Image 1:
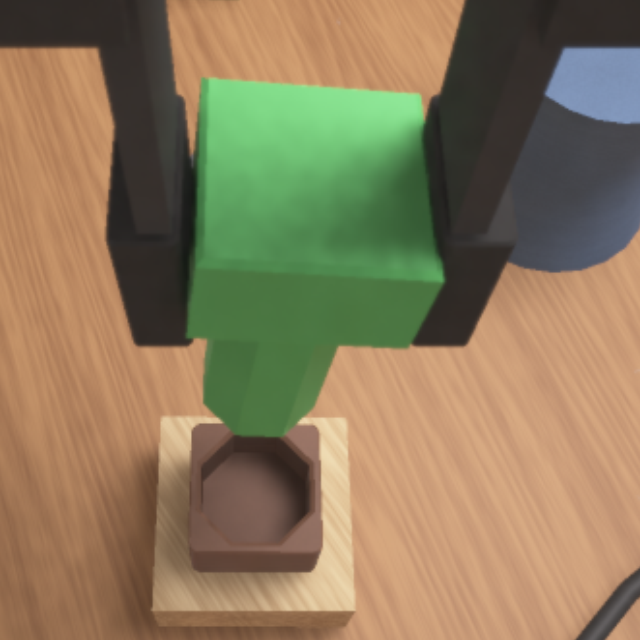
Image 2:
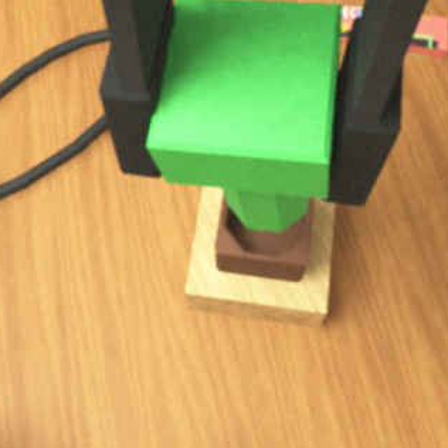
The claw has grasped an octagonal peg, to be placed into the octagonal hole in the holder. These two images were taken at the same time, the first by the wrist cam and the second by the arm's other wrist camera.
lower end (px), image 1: (258, 384)
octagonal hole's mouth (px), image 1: (255, 486)
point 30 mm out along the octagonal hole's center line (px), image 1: (258, 442)
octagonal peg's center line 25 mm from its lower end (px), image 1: (276, 320)
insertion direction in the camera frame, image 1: [-0.02, 0.48, 0.88]
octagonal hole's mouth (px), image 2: (265, 215)
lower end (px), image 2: (269, 191)
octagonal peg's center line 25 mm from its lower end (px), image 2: (262, 156)
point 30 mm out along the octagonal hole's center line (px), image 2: (270, 177)
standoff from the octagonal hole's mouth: 39.7 mm
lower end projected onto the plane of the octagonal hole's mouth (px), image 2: (263, 240)
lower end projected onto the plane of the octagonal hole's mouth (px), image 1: (254, 449)
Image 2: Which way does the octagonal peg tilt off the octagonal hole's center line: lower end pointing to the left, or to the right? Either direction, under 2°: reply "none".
right
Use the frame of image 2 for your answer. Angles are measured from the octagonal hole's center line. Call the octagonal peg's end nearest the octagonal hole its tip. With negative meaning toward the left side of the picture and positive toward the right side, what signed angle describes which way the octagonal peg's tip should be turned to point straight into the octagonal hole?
-6°
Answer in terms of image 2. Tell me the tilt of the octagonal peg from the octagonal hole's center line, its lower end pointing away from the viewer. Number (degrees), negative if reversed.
4
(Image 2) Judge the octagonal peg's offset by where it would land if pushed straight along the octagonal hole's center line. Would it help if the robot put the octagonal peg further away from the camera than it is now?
Yes
